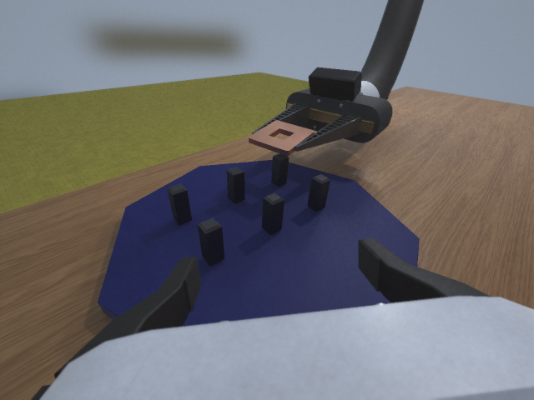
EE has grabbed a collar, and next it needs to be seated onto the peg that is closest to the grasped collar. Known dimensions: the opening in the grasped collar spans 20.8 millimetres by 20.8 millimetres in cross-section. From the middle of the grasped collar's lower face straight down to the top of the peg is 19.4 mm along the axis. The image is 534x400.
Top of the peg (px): (280, 155)
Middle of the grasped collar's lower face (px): (281, 139)
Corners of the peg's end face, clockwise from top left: (275, 155), (281, 153), (286, 155), (280, 157)
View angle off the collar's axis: 62 degrees
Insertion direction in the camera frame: [-0.04, 0.82, 0.57]
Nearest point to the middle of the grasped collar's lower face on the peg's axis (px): (282, 139)
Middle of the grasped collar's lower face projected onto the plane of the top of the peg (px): (280, 155)
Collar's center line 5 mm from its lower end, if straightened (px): (281, 134)
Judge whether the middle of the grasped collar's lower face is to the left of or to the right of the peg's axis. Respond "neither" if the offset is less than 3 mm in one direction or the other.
neither
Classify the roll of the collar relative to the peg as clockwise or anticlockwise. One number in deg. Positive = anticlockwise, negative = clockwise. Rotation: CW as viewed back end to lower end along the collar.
+14
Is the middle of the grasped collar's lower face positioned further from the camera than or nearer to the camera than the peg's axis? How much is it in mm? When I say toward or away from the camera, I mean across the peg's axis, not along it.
Hard to tell from this view: probably between 2 mm nearer and 10 mm further. I'd look again from closer, or from another side.
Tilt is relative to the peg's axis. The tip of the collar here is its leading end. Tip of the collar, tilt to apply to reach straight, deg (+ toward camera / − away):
7°
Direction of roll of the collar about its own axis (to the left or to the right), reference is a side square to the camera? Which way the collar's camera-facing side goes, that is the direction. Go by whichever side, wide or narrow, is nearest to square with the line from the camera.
Left
